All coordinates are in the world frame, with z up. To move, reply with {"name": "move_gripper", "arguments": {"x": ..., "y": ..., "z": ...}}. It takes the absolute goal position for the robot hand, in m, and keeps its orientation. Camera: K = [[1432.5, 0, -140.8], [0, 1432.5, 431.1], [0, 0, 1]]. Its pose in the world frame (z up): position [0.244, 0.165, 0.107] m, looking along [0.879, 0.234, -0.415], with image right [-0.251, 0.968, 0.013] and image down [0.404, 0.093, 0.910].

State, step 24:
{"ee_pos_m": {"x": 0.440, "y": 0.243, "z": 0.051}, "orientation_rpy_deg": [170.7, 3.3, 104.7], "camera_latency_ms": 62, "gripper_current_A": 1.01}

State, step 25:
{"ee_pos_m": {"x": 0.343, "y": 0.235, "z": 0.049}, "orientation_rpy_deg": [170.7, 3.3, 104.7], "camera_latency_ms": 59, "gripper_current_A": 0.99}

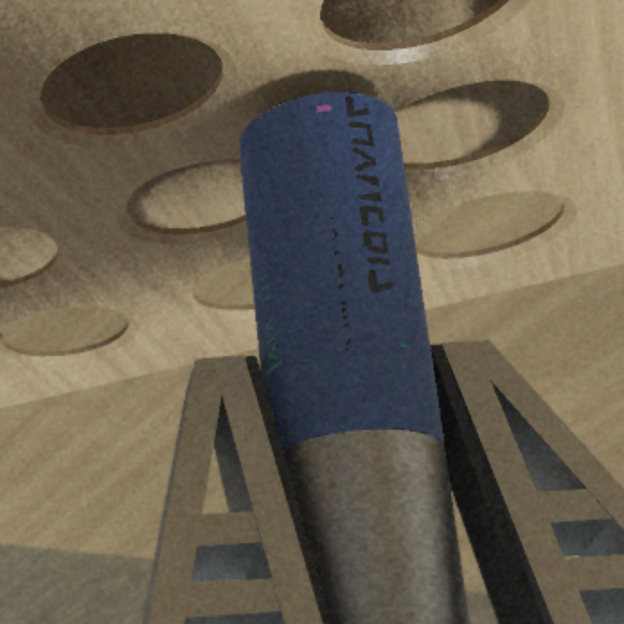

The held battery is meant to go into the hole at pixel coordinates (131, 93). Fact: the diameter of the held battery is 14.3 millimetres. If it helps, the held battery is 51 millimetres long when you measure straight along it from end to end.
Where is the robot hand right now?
{"x": 0.343, "y": 0.235, "z": 0.049}
